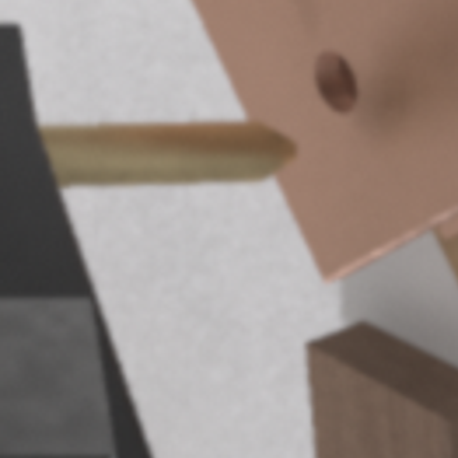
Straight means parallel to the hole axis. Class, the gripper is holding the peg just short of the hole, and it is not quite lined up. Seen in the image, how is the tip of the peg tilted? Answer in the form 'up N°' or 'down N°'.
down 15°
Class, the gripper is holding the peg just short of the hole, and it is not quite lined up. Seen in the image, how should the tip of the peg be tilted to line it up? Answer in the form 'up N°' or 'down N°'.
up 15°
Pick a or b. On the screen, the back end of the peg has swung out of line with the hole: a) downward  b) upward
b
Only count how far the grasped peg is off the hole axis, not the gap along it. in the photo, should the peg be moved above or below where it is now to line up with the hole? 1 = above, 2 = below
1
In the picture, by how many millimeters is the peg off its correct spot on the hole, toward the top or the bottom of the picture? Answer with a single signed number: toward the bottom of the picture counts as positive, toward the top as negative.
+4.6 mm
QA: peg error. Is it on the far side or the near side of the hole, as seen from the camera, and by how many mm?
Far side, 2.9 mm
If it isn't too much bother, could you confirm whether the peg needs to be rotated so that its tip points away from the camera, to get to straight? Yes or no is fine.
Yes
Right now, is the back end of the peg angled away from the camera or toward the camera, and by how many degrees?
Away from the camera, 8 degrees
